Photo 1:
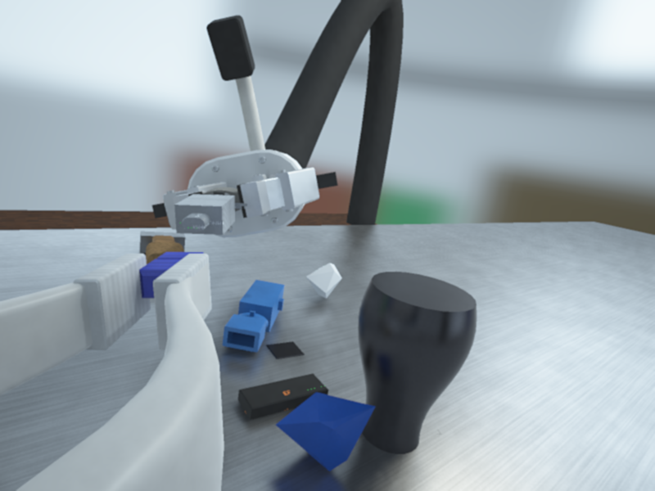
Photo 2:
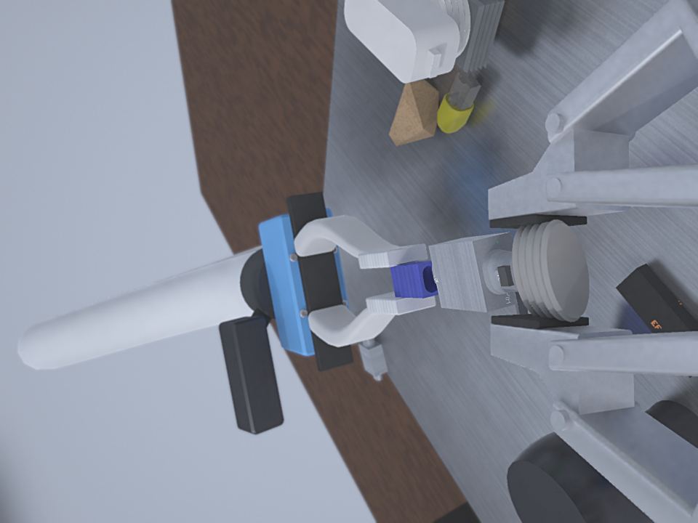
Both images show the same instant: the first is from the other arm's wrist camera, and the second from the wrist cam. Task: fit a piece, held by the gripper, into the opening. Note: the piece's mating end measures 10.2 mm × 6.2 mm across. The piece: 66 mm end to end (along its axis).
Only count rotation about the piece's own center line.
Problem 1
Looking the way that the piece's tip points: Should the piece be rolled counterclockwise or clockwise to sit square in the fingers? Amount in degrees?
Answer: 12° clockwise
